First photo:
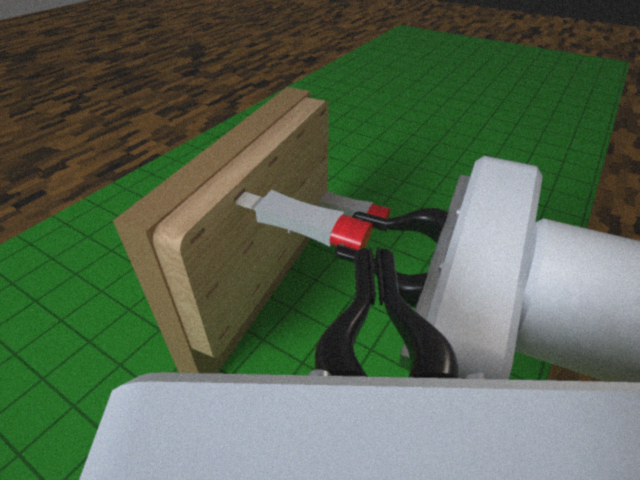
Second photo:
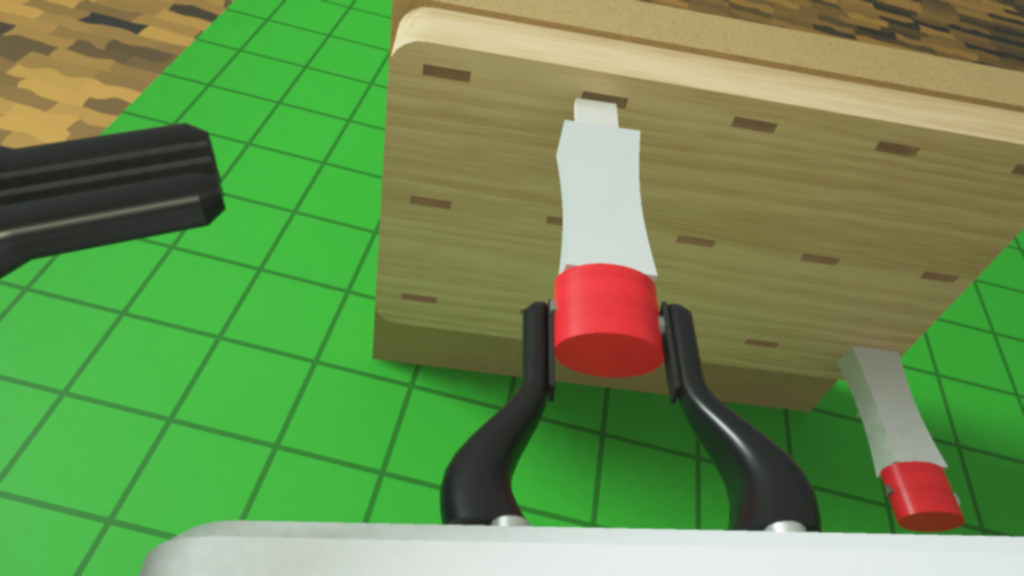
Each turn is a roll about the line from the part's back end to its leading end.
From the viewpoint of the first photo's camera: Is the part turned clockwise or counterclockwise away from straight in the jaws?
Clockwise
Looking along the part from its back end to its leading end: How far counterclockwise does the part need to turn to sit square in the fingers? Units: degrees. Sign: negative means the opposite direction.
8.1
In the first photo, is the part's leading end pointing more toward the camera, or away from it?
Away
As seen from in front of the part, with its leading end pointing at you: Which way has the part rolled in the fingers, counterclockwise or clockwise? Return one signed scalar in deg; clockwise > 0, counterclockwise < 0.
-8.1
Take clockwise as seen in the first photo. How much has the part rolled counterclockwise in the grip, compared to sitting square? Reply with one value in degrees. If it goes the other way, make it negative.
-8.1
